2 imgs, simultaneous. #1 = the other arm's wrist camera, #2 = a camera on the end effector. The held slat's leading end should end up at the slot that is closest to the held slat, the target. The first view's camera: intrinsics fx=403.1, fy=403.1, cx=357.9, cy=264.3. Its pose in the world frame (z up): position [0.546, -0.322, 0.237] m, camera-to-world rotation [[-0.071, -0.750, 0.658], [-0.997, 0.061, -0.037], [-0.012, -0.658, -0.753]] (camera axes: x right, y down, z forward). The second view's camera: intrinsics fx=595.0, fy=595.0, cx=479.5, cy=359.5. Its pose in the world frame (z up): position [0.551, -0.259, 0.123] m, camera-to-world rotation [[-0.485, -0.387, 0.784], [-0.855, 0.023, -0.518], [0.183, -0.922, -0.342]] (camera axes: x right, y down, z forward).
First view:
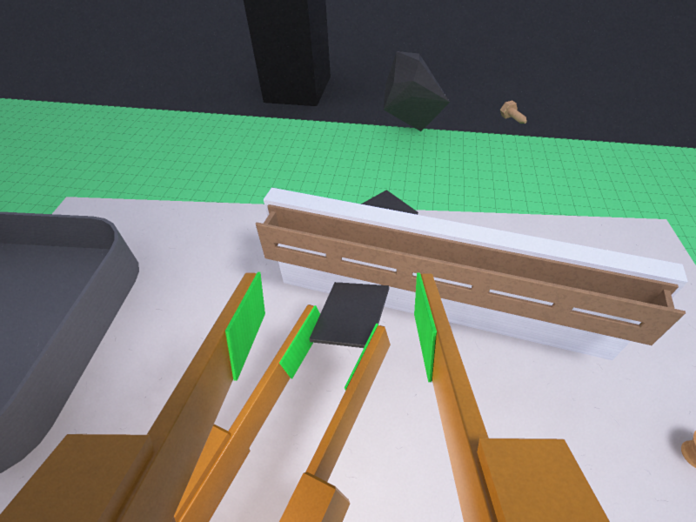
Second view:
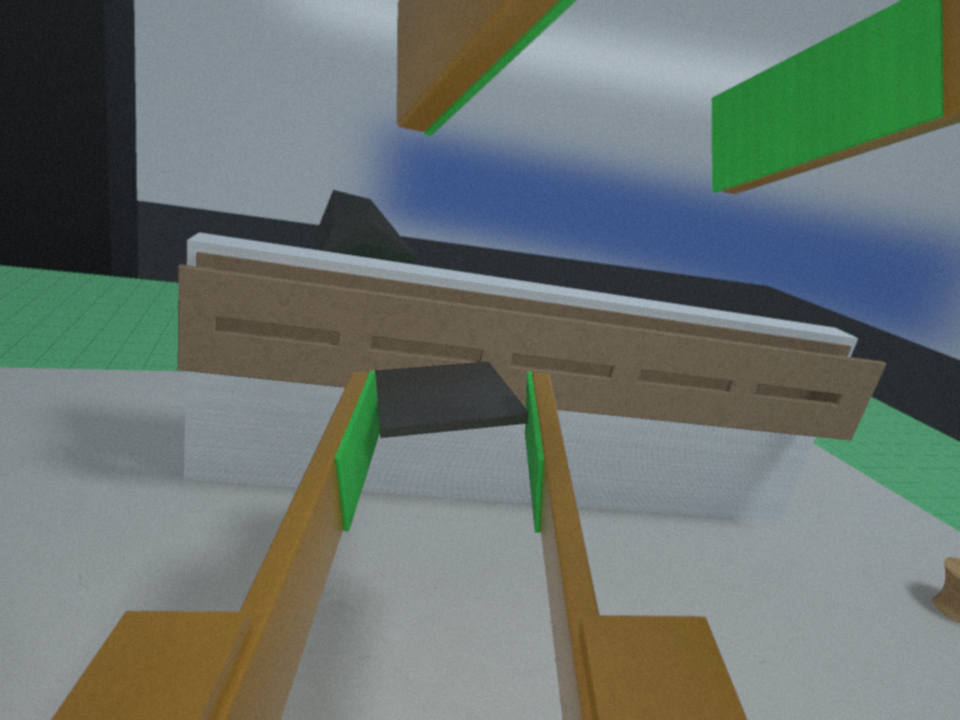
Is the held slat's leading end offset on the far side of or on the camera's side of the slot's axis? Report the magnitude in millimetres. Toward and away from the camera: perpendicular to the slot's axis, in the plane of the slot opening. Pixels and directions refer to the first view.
0.1 mm to the far side

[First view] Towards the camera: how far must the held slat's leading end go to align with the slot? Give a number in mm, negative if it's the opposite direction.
0.1

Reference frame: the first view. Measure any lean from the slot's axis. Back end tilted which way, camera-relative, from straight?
Toward the camera.

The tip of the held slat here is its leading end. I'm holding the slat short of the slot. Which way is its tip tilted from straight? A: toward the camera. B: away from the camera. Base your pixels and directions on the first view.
B

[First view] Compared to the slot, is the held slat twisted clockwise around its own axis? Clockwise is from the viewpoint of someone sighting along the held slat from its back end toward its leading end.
No

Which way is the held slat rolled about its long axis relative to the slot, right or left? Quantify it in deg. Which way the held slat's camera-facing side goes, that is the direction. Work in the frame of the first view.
11.0° left
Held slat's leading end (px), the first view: (361, 285)
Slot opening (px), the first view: (368, 265)
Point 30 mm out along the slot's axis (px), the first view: (352, 306)
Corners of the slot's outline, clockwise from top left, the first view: (340, 257), (396, 269), (395, 274), (341, 262)
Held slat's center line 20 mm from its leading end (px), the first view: (351, 311)
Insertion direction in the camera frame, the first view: [0.29, -0.72, 0.63]
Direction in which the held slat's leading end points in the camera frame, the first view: [0.26, -0.65, 0.72]
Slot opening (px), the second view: (427, 350)
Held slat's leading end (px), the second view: (432, 369)
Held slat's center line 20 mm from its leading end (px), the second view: (442, 393)
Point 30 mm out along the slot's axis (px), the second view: (435, 393)
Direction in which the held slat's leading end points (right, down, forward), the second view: [-0.20, -0.26, 0.94]
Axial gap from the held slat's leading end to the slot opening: 14.5 mm
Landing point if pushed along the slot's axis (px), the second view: (428, 350)
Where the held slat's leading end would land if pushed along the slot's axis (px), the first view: (368, 266)

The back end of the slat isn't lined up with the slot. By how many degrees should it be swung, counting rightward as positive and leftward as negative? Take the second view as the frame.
-3.6°

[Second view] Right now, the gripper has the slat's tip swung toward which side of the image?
Left

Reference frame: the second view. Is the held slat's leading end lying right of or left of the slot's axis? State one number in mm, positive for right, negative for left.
0.3
